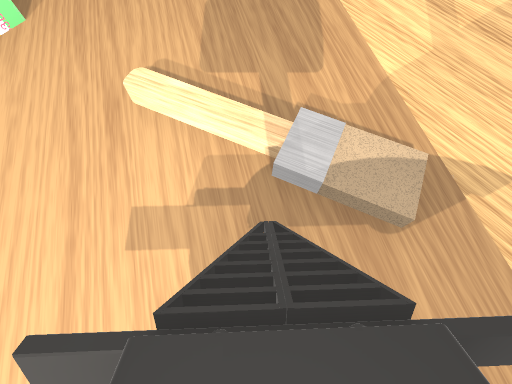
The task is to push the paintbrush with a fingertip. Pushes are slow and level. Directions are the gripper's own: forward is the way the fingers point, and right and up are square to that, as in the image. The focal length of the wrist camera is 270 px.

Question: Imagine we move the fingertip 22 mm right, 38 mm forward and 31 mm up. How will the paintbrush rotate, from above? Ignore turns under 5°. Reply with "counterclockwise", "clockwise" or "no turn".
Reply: counterclockwise

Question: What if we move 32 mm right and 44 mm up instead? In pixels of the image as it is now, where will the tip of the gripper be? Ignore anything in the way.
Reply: (348, 133)
